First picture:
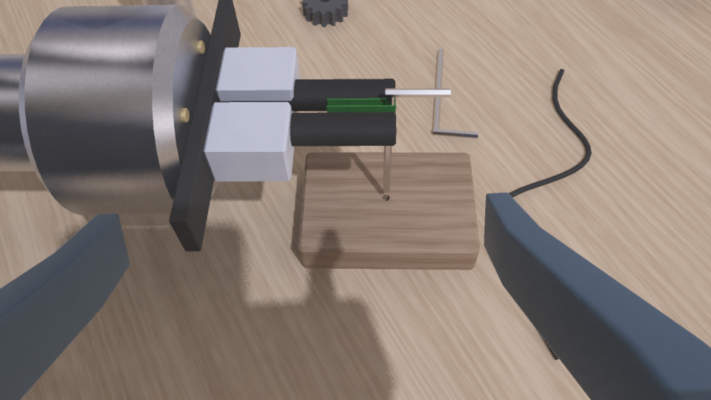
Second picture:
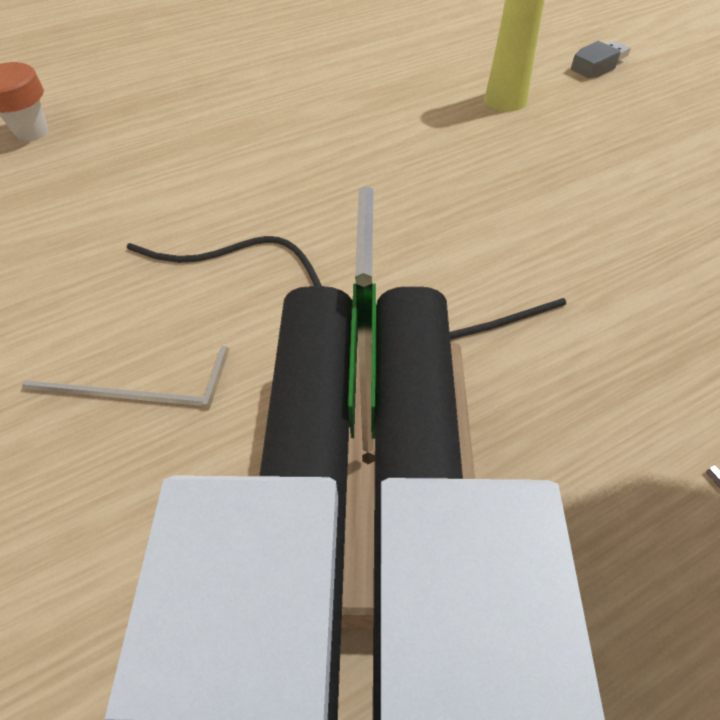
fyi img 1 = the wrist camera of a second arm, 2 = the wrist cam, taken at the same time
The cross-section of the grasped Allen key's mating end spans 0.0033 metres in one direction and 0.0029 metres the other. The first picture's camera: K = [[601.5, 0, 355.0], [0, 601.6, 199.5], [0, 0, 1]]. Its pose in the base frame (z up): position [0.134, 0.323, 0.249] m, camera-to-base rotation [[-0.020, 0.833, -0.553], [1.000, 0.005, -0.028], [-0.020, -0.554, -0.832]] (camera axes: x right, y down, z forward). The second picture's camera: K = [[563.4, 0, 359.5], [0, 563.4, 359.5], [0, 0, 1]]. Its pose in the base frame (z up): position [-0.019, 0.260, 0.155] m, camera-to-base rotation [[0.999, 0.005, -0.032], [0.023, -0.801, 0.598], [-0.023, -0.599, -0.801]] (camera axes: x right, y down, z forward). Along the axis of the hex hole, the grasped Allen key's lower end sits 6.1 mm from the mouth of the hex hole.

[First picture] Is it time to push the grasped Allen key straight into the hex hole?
Yes. It's lined up and straight, so push it straight in.
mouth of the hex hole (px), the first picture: (386, 197)
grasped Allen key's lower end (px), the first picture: (386, 190)
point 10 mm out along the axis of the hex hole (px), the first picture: (386, 185)
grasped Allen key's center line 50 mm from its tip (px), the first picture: (389, 116)
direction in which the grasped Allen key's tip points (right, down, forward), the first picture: [0.02, 0.55, 0.83]
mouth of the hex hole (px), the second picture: (368, 458)
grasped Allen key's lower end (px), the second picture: (368, 447)
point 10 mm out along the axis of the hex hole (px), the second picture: (367, 440)
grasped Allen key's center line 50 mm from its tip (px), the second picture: (365, 322)
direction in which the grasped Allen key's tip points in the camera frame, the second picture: [0.02, 0.60, 0.80]
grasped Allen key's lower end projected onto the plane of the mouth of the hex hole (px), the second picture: (368, 458)
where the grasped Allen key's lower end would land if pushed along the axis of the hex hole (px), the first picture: (385, 197)
